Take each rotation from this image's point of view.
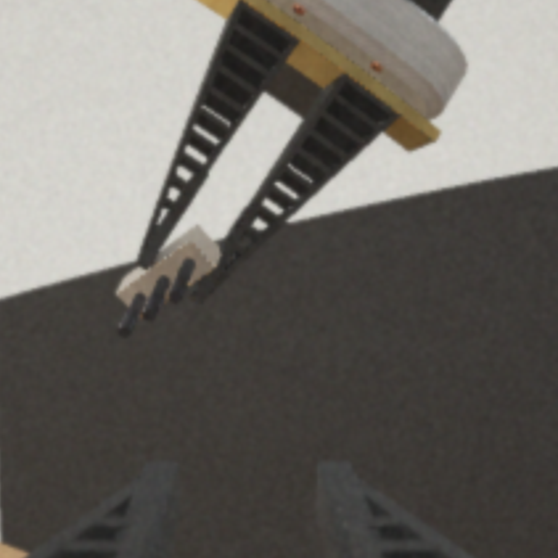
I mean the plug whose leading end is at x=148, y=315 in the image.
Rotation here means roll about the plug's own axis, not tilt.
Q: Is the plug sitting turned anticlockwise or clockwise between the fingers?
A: Clockwise

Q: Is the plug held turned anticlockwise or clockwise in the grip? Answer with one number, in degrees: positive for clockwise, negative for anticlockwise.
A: 15.5
